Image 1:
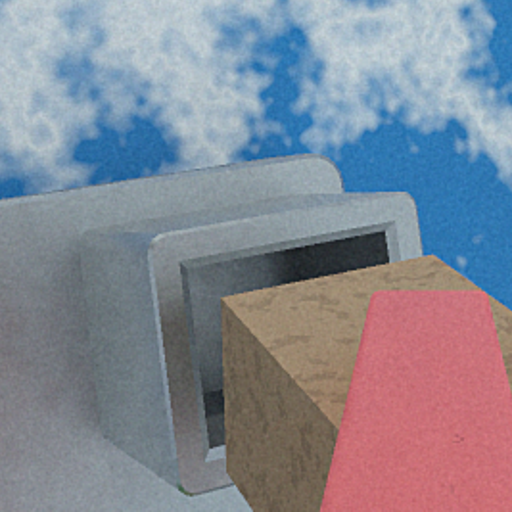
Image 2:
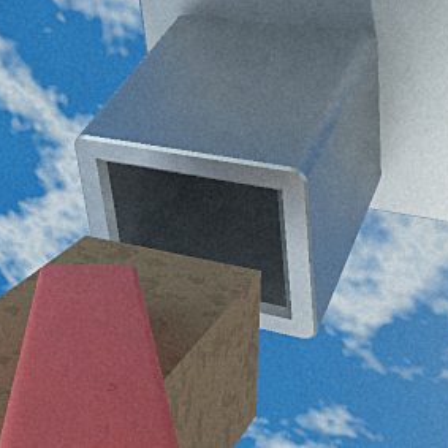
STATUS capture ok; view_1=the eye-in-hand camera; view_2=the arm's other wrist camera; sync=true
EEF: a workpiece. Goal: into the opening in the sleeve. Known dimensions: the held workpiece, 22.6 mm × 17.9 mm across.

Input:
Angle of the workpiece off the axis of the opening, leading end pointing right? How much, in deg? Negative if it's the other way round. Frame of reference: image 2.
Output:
+8.3
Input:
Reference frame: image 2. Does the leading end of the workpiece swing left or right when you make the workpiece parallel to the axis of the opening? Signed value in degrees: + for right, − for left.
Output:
-8.3
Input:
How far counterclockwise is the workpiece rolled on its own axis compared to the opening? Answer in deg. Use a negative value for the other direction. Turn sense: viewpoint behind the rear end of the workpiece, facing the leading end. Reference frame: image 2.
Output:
0.0
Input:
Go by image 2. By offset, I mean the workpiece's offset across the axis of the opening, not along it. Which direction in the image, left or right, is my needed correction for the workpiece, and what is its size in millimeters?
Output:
Left, 2.8 mm
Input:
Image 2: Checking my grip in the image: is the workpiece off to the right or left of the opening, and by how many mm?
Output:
Right, 2.8 mm
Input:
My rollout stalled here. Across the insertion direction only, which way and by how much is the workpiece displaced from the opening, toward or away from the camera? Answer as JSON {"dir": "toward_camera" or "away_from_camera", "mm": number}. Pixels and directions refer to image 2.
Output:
{"dir": "toward_camera", "mm": 1.6}
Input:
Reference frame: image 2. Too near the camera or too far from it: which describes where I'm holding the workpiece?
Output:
Too near the camera.
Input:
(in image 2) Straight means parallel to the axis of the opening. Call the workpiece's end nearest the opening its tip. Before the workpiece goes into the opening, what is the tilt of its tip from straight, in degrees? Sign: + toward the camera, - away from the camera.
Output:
-15.9°
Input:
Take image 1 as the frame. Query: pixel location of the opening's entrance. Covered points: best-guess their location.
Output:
[304, 335]
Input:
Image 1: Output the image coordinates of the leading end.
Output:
[328, 356]
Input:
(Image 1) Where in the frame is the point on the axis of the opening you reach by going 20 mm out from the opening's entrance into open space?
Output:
[378, 353]
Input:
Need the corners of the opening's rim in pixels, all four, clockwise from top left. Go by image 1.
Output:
[189, 268], [388, 230], [412, 398], [212, 450]
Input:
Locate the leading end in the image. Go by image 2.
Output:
[171, 319]
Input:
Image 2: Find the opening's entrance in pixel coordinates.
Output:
[193, 238]
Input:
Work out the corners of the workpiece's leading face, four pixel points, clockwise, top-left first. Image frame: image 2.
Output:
[96, 241], [255, 274], [251, 401], [95, 360]
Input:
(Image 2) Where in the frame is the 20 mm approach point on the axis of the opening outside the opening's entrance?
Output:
[130, 341]
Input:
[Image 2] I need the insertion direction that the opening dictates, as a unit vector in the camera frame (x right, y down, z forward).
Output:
[0.45, -0.46, 0.77]
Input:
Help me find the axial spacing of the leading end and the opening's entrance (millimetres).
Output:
15.1
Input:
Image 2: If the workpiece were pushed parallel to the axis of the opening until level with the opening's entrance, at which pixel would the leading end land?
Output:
[216, 242]
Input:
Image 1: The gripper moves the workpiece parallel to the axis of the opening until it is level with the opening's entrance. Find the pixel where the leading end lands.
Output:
[277, 342]
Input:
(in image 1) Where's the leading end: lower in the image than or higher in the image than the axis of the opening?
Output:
lower
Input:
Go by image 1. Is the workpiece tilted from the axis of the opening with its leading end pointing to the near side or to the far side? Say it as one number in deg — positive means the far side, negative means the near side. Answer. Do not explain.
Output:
-7.5
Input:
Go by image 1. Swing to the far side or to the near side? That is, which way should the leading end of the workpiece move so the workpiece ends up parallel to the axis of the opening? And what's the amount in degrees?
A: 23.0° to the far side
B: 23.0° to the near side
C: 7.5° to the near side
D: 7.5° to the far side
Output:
D
